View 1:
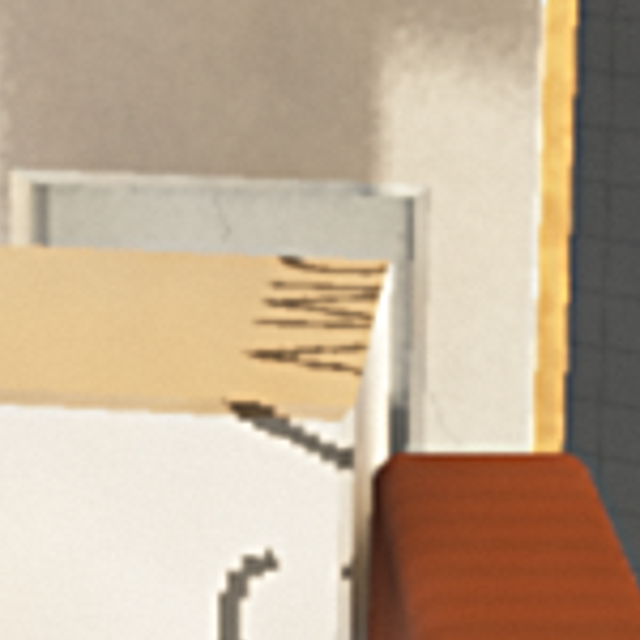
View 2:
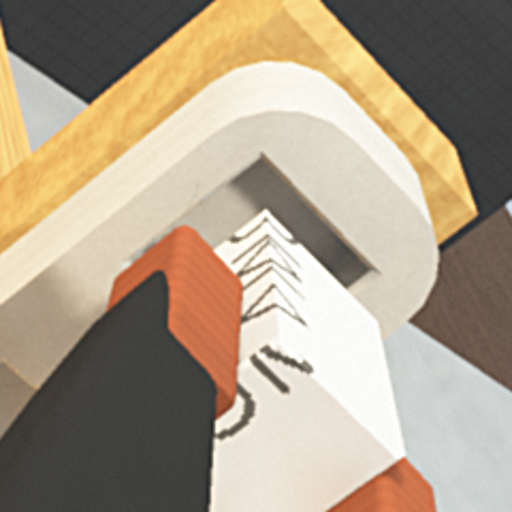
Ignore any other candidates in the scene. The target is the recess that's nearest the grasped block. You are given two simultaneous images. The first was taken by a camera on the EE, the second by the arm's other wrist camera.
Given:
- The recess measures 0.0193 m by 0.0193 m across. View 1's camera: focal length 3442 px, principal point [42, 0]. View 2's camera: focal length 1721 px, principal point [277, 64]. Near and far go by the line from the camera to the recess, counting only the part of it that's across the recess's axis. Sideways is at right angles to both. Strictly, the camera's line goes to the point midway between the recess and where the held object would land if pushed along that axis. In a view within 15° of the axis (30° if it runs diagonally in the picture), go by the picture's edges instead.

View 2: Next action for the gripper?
It's lined up and straight, so guide it straight in.
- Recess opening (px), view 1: [215, 381]
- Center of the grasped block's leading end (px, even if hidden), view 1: [192, 438]
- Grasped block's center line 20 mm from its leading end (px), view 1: [137, 578]
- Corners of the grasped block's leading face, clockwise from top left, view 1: [13, 253], [379, 268], [371, 622], [12, 601]
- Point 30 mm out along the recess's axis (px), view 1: [136, 579]
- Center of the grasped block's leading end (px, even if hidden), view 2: [256, 314]
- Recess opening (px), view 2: [251, 269]
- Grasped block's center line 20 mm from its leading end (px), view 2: [266, 424]
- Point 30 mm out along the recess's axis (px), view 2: [265, 427]
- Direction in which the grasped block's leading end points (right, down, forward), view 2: [-0.06, -0.40, 0.92]
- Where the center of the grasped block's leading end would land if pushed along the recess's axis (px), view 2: [252, 269]
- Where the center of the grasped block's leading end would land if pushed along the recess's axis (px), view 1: [214, 382]
